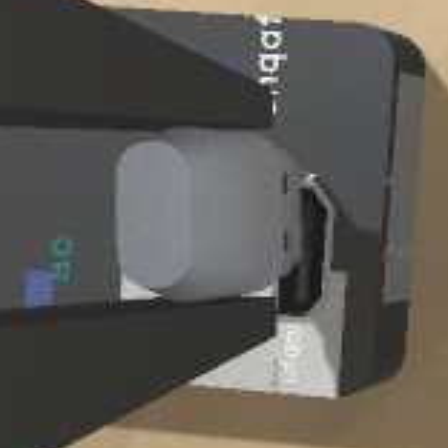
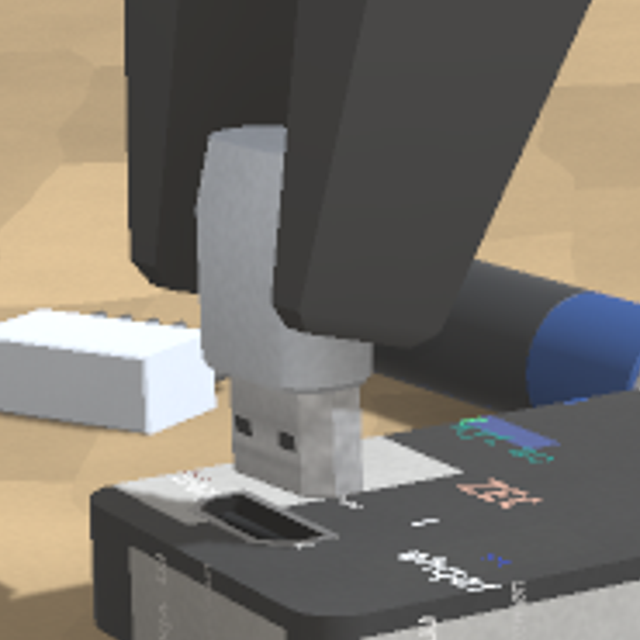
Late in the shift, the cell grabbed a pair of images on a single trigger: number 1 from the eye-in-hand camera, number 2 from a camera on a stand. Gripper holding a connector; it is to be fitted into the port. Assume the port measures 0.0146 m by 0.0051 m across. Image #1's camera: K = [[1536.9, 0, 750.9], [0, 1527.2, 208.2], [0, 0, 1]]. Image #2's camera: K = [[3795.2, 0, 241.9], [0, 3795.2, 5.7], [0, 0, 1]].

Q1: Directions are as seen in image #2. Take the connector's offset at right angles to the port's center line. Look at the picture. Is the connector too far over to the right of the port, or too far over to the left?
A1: right
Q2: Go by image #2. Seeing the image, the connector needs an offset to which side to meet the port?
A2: The left
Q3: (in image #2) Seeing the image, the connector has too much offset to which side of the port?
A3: The right
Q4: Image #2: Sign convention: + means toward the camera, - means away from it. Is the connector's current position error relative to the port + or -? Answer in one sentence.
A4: The error is +.
